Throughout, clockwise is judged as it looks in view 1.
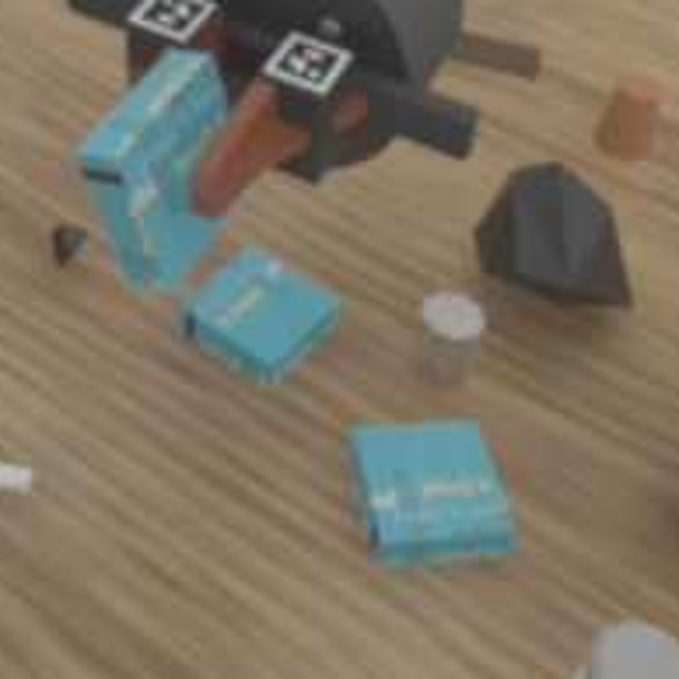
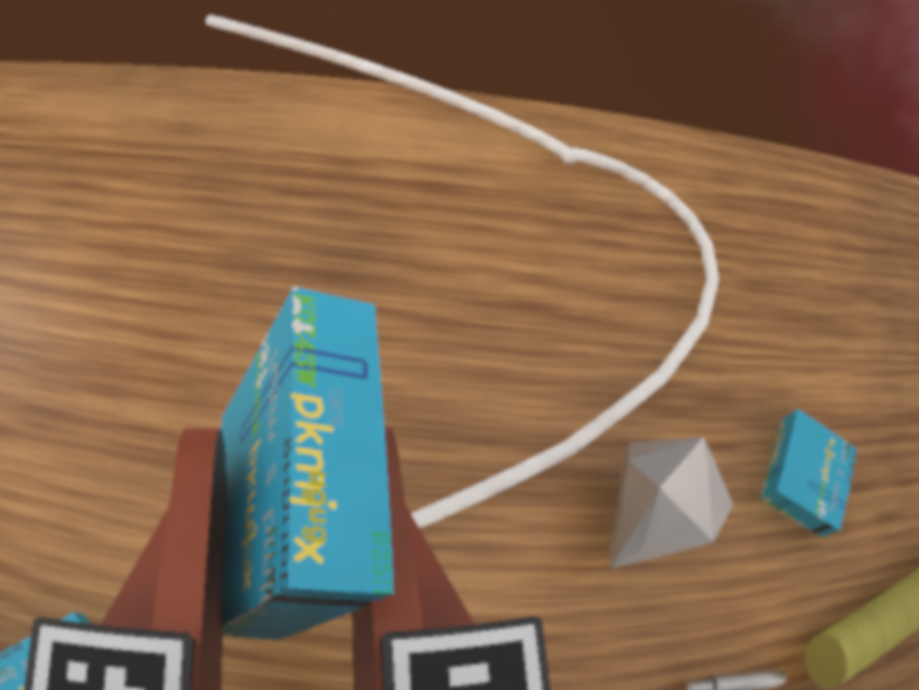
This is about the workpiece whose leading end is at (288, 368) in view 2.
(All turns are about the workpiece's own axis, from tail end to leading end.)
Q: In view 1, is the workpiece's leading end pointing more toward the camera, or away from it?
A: toward
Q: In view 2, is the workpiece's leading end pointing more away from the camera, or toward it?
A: away
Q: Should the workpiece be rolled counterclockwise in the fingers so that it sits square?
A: no
